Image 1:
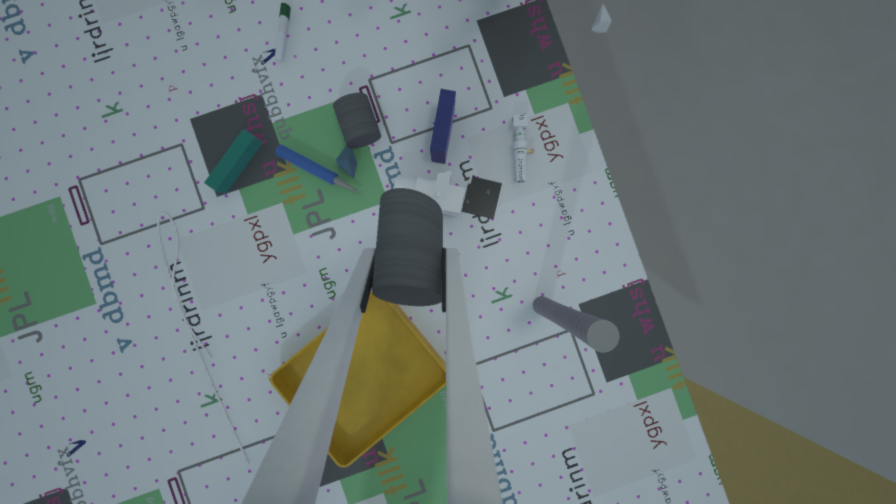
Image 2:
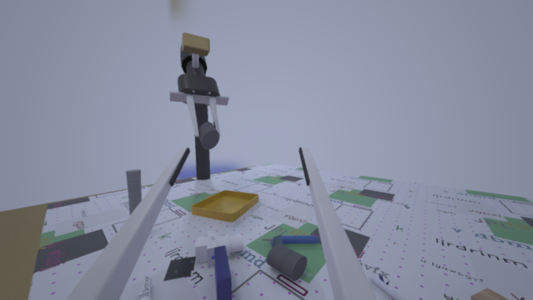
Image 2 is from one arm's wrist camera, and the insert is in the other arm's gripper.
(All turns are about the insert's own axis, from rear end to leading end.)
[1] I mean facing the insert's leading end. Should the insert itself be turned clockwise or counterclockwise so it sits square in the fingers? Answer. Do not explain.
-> Counterclockwise
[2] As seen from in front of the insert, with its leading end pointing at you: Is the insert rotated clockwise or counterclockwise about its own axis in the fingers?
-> Clockwise
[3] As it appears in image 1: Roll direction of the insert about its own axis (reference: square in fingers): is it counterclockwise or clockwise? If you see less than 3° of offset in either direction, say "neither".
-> Counterclockwise
